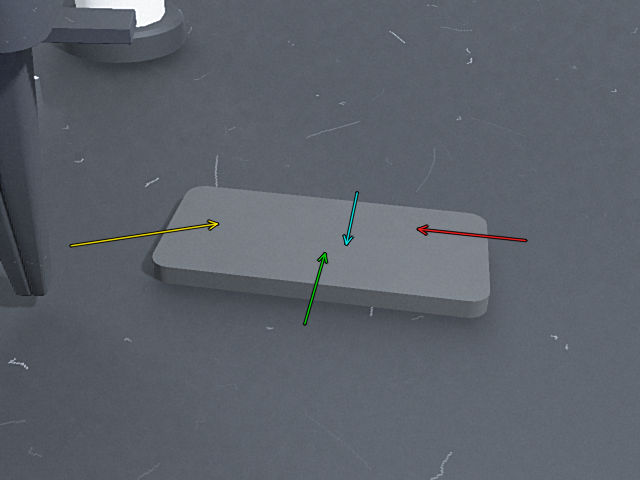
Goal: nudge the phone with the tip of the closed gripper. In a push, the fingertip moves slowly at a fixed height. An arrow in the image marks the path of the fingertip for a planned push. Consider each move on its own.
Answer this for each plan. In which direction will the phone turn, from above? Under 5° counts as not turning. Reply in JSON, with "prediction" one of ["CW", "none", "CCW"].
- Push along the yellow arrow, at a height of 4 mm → {"prediction": "CW"}
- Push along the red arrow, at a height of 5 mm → {"prediction": "CCW"}
